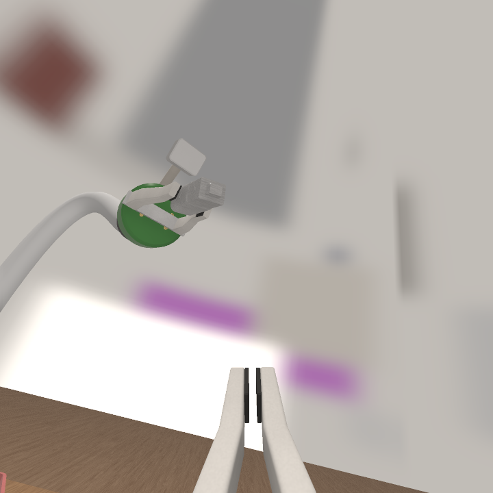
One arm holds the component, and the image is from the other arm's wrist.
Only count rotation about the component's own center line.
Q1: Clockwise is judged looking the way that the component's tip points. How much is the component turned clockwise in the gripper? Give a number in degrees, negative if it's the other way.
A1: 17
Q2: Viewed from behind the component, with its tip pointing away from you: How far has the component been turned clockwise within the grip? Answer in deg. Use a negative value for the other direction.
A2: 17
